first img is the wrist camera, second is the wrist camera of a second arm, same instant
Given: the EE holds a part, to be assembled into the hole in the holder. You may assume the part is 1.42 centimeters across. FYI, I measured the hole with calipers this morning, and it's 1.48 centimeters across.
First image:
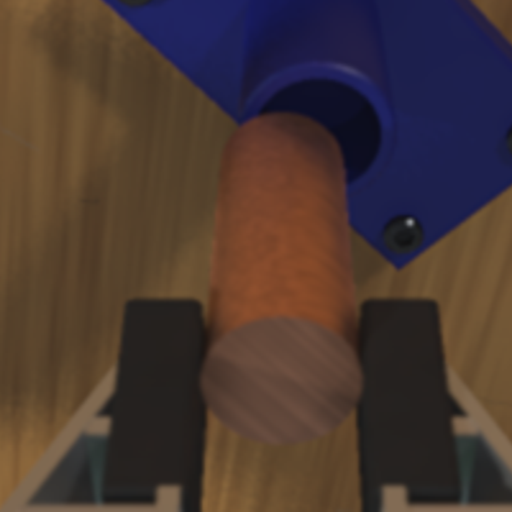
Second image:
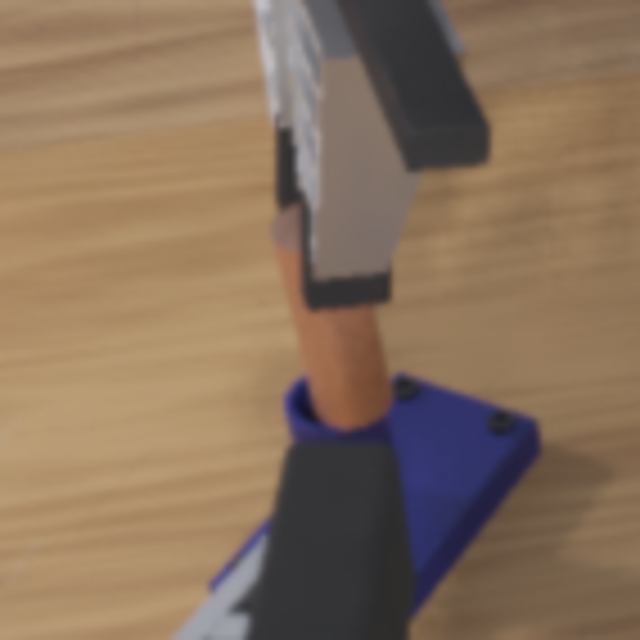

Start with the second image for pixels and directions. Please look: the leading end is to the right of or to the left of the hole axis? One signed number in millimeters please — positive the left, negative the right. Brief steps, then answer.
Leading end at (354, 400), hole at (333, 396)
Gap along the axis ≈ 1.6 mm
Pushed straight in, it lands at (355, 406)
Its miss has a component of 19.9 px to the right
Scale that way ≈ 5.58 px/mm
Offset = 19.9 / 5.58 = 3.6 mm
Answer: -3.6

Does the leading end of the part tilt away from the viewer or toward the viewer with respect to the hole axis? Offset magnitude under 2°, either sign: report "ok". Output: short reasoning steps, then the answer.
If it were straight, the part would be seen about 48° from end-on
It's seen about 48° from end-on
Its rear end leans 48 - 48 = 0°
Answer: ok

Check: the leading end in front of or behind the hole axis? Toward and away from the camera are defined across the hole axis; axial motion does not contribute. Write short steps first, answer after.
The second image: leading end at (354, 400), hole at (333, 396)
The first image: leading end at (281, 168), hole at (317, 136)
Let g be the gap along the axis, d the offset away from the second image's camera, and s the offset to the right in the second image
s ≈ 3.6 mm
In the second image it looks -1.4 mm out along the axis: 0.74 g + 0.67 d = -1.4
In the first image it looks -4.3 mm across the axis (right is positive): 0.99 d - 0.13 s = -4.3
Solving: g = 1.6 mm, d = -3.9 mm
Answer: in front
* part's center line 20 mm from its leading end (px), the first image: (281, 261)
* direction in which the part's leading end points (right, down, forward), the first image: [0.00, -0.53, 0.85]
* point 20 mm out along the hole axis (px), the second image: (315, 313)
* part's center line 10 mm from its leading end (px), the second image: (344, 359)
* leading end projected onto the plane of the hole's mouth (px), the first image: (281, 161)

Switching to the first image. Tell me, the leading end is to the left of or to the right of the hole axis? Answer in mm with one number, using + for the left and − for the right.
+4.2
